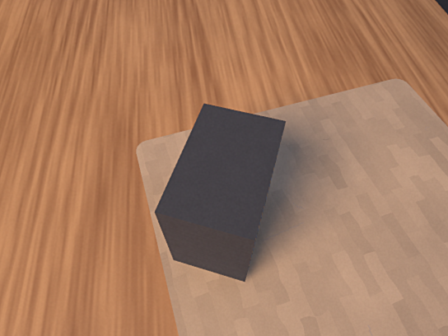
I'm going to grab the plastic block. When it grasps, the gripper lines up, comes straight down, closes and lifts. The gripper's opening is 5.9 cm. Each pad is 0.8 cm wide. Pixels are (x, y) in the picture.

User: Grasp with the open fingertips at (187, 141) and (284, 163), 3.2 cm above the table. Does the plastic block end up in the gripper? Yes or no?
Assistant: Yes
